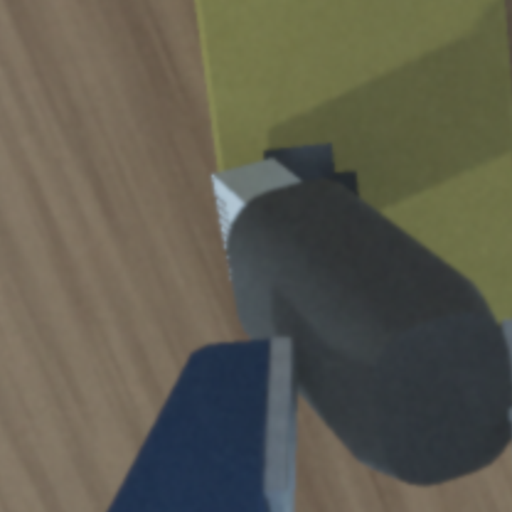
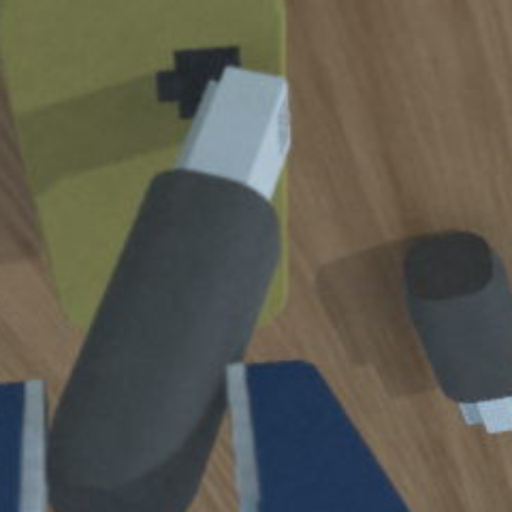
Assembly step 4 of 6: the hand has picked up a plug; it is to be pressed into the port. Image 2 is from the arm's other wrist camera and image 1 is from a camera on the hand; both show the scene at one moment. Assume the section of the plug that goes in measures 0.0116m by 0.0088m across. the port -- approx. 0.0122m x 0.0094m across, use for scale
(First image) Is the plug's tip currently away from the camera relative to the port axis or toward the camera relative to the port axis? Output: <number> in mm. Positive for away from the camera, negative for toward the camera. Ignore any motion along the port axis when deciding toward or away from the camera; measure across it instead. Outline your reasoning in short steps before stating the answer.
The first image: tip at (251, 218), port at (303, 201)
The second image: tip at (259, 103), port at (208, 83)
Let g be the gap along the axis, d the offset away from the first image's camera, and s the offset to the right in the first image
s ≈ -5.3 mm
In the first image it looks 2.1 mm out along the axis: 0.37 g + 0.93 d + 0.04 s = 2.1
In the second image it looks 2.5 mm out along the axis: 0.77 g - 0.62 d - 0.13 s = 2.5
Solving: g = 3.3 mm, d = 1.2 mm
Answer: +1.2

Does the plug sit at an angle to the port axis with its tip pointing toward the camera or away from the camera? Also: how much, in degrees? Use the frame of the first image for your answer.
Away, 7°

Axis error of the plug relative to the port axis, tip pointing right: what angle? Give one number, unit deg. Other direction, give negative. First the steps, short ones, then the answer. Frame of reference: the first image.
Tip at (251, 218)
30 mm back along its center line: (356, 316)
If it were straight, that would be at (232, 350)
The difference has a component of 119.5 px right
At about 11.54 px/mm, that's 119.5 / 11.54 = 10.4 mm
Its rear end leans asin(10.4 / 30) = 20° that way, so its tip points left
Answer: -20

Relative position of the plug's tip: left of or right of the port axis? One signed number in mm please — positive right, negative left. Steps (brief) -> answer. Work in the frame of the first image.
Tip at (251, 218), port at (303, 201)
Gap along the axis ≈ 3.3 mm
Pushed straight in, it lands at (252, 206)
Its miss has a component of 50.5 px left
Scale that way ≈ 9.52 px/mm
Offset = 50.5 / 9.52 = 5.3 mm
Answer: -5.3

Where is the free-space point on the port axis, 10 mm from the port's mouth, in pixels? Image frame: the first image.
(301, 238)

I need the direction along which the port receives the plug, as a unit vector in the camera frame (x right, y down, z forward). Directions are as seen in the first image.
[0.01, -0.27, 0.96]

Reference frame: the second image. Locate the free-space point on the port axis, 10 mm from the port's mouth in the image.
(213, 155)

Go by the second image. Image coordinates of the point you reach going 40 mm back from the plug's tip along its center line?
(136, 427)

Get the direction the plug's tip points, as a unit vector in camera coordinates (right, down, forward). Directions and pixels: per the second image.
[0.36, -0.78, 0.52]

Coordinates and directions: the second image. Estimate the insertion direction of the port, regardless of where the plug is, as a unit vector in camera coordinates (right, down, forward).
[0.01, -0.78, 0.62]

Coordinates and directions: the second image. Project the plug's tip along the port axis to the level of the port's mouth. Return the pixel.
(257, 80)
